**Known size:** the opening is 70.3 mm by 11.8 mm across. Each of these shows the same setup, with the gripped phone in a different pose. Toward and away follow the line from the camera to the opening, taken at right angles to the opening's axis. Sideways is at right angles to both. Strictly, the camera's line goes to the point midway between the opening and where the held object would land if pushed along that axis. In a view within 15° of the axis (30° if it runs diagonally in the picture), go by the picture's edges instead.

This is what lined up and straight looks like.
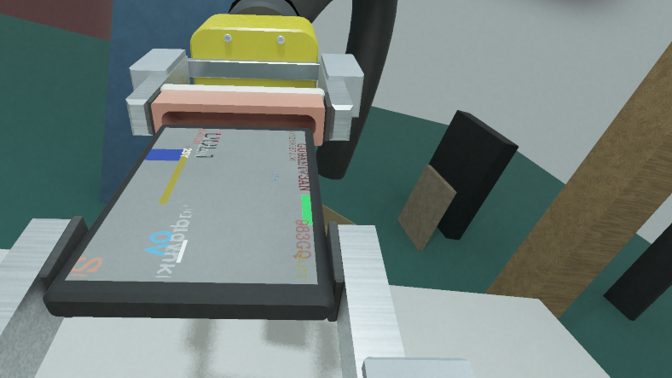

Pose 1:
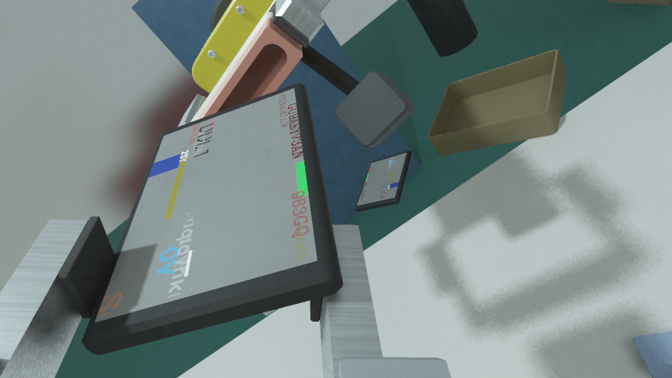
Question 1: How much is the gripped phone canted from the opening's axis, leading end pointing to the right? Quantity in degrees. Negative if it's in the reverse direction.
-3

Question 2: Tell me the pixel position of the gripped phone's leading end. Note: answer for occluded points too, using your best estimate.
[231, 114]

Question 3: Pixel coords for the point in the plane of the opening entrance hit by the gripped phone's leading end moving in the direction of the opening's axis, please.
[234, 103]

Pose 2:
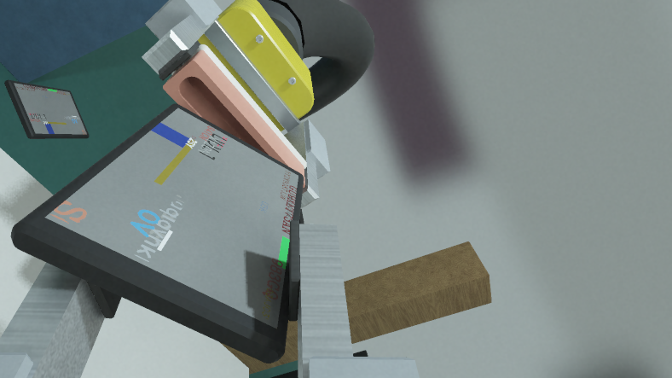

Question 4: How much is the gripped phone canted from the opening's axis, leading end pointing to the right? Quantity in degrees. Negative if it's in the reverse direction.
6

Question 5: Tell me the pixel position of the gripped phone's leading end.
[238, 146]

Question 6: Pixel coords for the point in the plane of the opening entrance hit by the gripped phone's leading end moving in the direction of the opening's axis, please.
[239, 140]

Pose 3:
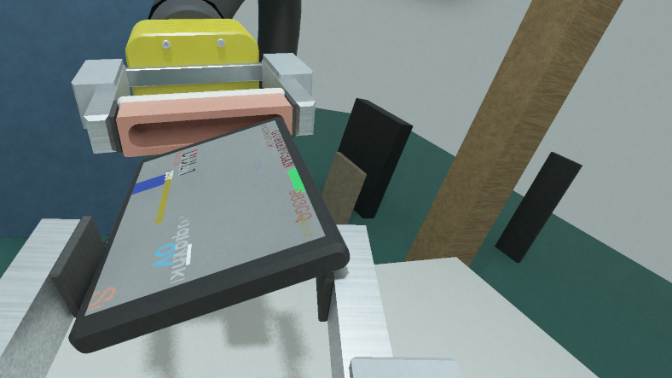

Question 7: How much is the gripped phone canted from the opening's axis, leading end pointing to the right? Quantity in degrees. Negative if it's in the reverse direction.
5

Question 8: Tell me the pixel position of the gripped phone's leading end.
[213, 145]

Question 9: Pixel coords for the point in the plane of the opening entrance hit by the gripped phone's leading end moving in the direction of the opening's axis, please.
[211, 136]

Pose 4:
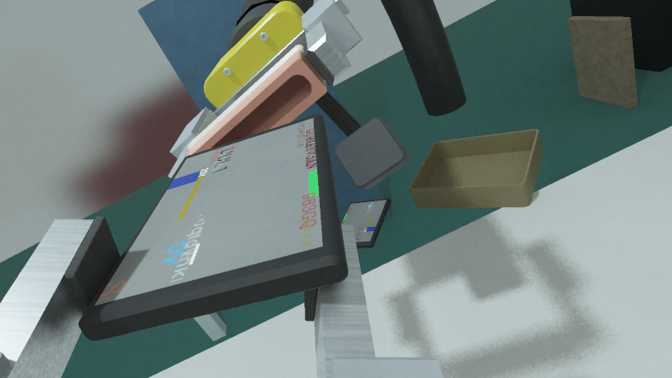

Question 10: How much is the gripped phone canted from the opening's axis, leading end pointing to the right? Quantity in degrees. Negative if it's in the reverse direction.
2

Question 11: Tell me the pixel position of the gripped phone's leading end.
[252, 142]

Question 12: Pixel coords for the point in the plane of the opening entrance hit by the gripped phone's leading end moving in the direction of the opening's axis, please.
[254, 134]

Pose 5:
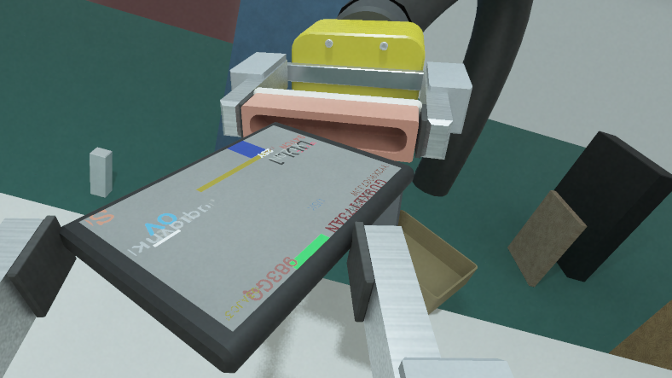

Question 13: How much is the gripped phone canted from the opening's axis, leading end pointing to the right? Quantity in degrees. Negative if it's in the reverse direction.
20

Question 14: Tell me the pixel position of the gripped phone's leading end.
[337, 149]

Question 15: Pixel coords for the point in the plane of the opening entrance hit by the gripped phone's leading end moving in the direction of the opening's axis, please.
[342, 136]

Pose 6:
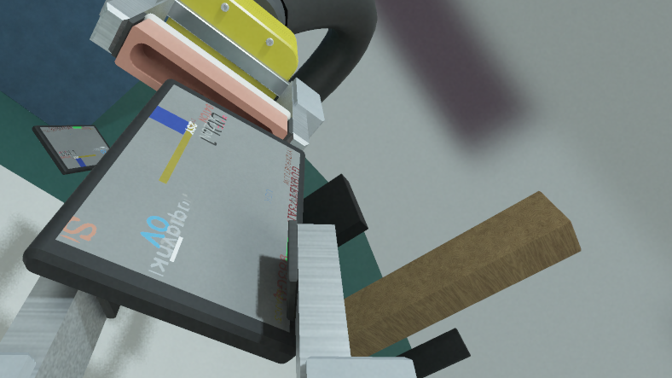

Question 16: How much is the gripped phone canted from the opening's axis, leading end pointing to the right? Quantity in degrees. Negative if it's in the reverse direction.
1

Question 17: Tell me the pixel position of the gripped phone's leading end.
[237, 122]

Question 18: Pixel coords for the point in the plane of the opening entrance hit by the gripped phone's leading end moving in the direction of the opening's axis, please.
[240, 114]

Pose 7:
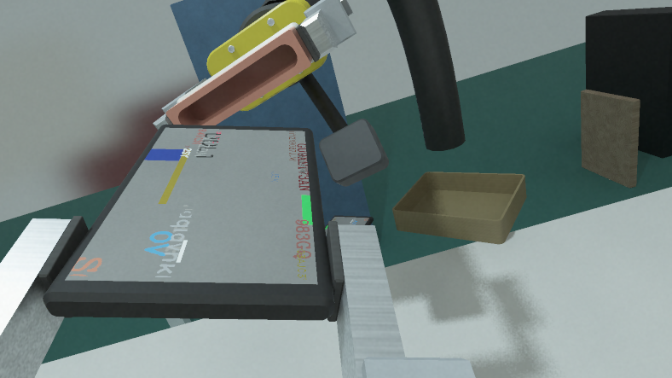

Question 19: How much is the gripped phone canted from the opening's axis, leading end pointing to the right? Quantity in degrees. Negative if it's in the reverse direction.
-6

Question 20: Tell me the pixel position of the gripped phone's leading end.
[237, 133]

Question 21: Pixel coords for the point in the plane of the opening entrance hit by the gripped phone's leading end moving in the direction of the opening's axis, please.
[250, 113]
